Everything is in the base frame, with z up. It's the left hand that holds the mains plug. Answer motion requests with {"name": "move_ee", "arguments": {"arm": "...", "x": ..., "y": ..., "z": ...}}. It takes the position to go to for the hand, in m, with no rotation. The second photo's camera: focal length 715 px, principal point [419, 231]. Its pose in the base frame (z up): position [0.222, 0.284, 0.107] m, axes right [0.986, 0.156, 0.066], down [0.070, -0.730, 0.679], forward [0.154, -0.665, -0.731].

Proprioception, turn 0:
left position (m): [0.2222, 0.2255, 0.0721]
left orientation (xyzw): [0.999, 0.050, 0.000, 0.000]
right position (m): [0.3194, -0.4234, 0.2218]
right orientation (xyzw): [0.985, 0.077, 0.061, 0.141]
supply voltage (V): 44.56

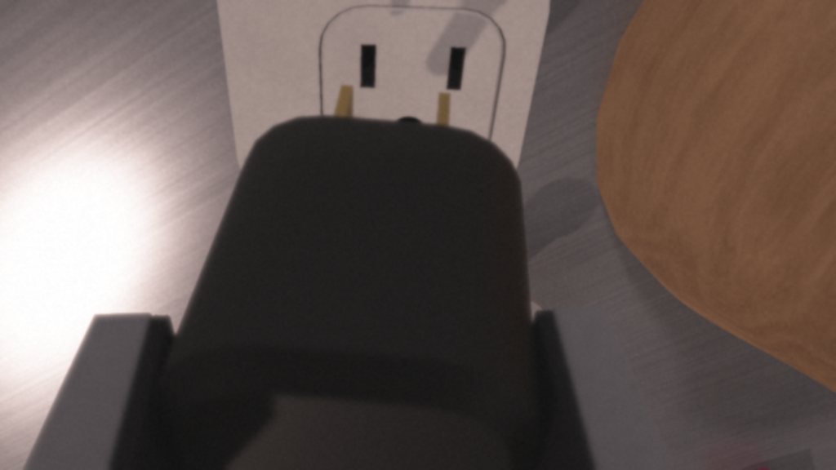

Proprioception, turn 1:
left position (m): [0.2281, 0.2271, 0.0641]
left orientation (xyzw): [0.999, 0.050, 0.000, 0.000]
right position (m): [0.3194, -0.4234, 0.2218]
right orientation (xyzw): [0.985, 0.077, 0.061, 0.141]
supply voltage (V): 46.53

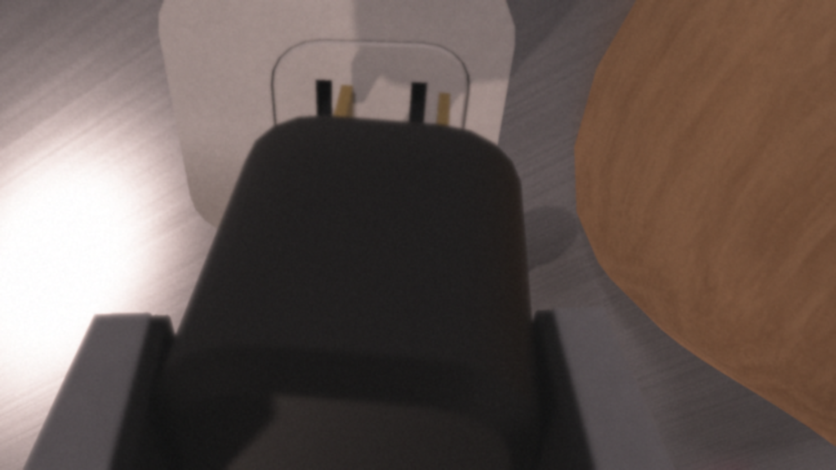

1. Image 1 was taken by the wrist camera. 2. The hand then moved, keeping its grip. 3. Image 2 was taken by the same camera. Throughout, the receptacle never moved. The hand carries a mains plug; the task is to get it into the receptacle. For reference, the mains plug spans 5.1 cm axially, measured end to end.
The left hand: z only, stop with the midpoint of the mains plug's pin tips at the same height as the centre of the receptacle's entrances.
{"name": "move_ee", "arguments": {"arm": "left", "x": 0.2281, "y": 0.2271, "z": 0.0616}}
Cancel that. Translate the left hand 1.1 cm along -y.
{"name": "move_ee", "arguments": {"arm": "left", "x": 0.2281, "y": 0.2161, "z": 0.0641}}
